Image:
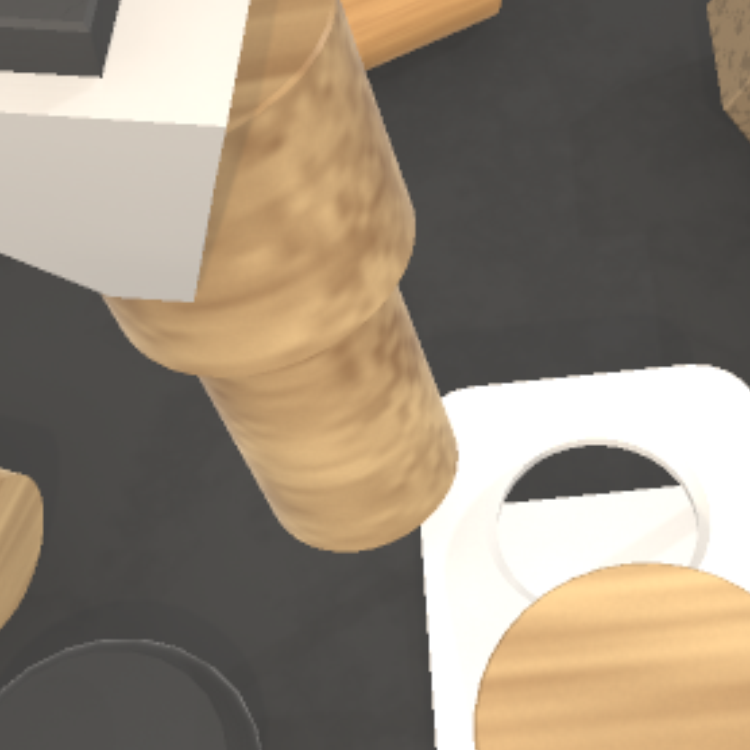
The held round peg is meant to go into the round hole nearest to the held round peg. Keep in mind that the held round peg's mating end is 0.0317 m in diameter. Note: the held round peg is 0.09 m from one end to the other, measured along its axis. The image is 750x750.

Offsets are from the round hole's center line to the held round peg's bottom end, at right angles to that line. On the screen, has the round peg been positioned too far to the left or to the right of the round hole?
It has been positioned too far to the left.

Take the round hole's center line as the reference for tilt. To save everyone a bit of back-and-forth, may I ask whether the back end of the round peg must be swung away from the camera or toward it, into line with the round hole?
Toward

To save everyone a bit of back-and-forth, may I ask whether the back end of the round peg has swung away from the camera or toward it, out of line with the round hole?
Away

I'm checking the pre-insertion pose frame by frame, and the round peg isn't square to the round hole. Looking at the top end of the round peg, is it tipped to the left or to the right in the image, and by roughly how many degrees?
To the left, about 8°

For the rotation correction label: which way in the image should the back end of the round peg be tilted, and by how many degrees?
Right, 8°

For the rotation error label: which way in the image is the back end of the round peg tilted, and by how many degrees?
Left, 8°

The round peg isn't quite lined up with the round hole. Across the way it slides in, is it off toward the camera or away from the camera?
away
